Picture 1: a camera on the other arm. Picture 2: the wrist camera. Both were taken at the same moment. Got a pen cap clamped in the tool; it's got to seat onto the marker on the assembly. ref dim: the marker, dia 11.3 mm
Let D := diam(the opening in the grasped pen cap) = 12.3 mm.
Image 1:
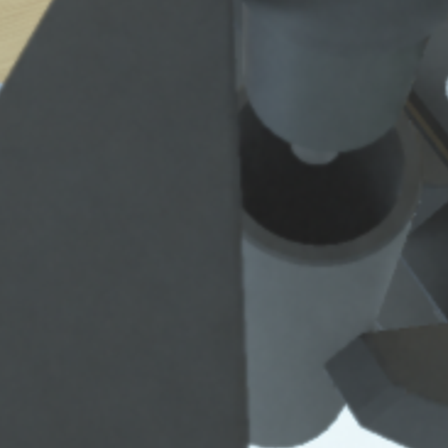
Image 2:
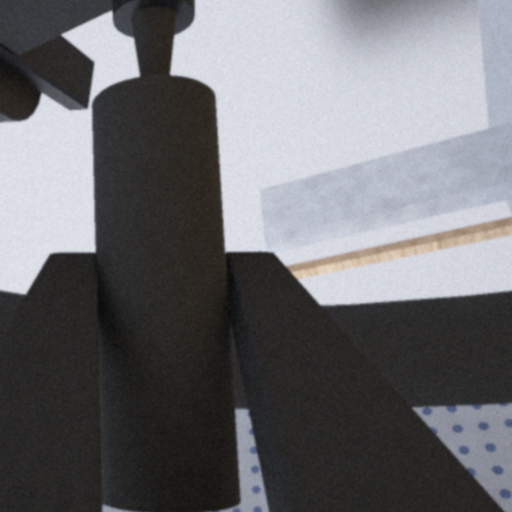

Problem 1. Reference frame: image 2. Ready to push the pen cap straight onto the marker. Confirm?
Yes. It's lined up and straight, so guide it straight on.

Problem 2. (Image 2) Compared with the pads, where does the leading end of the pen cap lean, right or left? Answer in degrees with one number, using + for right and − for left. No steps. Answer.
-1

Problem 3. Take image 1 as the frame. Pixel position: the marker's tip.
(315, 141)

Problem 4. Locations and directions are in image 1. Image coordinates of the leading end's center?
(314, 158)

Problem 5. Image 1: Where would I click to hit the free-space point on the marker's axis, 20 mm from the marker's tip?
(296, 256)

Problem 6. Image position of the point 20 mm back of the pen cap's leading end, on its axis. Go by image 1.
(293, 266)

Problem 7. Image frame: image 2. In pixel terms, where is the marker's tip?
(155, 85)

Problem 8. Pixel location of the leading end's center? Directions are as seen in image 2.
(153, 101)

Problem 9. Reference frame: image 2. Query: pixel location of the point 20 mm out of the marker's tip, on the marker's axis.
(159, 246)

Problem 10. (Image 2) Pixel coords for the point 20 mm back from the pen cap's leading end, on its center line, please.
(160, 263)

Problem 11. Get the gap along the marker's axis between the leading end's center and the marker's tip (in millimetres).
2

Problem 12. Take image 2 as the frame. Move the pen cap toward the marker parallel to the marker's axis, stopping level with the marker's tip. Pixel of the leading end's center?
(152, 86)

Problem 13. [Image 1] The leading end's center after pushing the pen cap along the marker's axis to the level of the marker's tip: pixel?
(316, 145)

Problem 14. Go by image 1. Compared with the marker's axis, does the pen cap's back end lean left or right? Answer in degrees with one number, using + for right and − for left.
-1

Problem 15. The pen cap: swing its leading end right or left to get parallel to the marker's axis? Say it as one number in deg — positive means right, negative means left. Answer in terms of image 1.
-1
